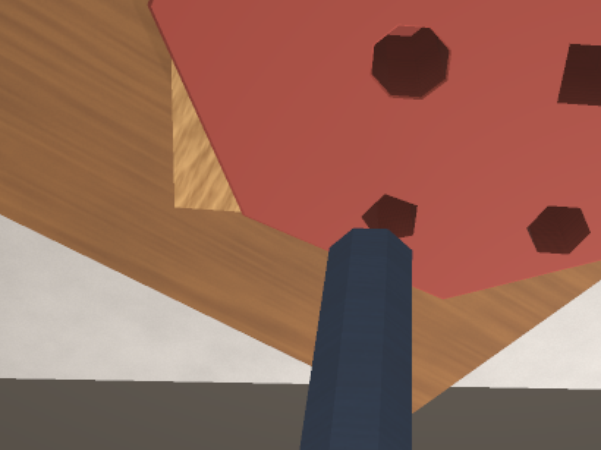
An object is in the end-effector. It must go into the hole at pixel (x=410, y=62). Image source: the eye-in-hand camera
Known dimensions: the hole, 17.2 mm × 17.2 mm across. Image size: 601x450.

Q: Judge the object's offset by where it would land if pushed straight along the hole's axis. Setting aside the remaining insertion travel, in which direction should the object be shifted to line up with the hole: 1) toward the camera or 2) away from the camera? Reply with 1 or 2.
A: 1
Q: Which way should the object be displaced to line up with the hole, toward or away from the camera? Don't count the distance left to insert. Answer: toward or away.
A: toward
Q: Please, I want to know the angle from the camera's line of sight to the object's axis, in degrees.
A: 36°
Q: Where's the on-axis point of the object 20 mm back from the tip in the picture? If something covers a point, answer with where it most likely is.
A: (366, 322)
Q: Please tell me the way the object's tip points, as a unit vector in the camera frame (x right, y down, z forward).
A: [0.09, -0.49, 0.87]
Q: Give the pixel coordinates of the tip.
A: (370, 259)
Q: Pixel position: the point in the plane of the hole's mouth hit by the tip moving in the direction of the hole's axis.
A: (367, 170)
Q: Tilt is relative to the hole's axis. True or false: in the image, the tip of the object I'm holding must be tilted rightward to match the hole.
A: False
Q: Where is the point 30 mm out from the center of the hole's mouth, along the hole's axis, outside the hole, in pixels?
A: (419, 121)
